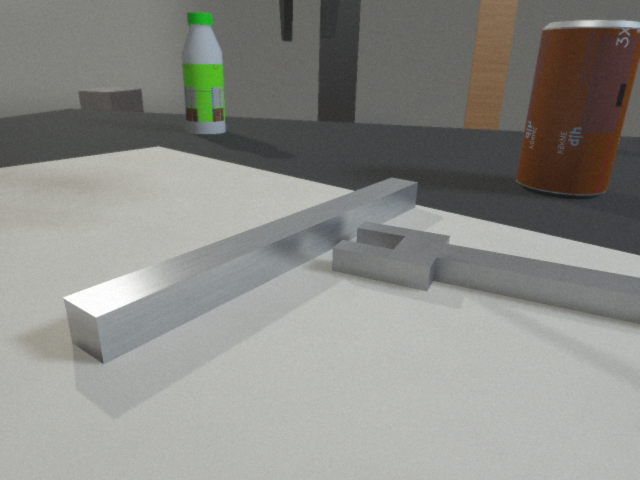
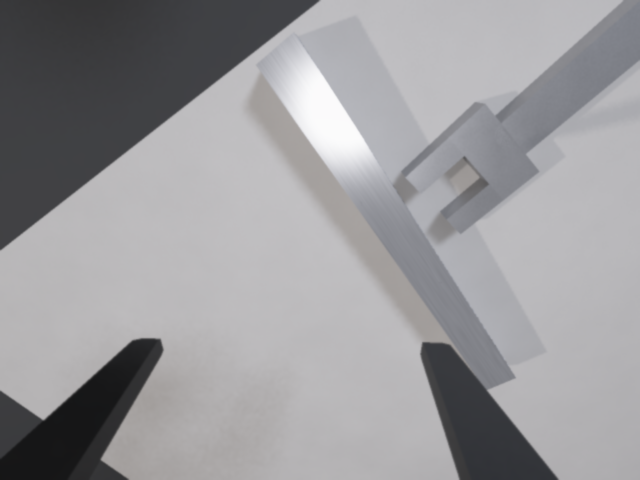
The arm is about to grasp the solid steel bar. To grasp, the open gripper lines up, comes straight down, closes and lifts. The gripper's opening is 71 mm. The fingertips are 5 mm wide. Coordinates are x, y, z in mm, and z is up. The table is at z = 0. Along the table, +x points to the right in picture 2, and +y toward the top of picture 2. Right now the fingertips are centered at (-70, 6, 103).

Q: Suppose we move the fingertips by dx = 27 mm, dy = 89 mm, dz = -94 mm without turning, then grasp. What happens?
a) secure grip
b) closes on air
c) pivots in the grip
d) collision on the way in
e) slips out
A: b

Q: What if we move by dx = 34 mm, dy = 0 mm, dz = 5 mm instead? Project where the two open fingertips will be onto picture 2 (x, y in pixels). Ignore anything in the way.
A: (284, 358) and (560, 363)

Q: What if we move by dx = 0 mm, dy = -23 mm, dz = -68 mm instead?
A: (233, 279) and (380, 281)

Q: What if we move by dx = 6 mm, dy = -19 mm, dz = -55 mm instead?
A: (239, 288) and (400, 290)

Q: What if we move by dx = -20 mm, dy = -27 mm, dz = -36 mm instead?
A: (166, 331) and (341, 333)

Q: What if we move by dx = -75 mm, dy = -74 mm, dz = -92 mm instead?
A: (131, 327) and (246, 329)
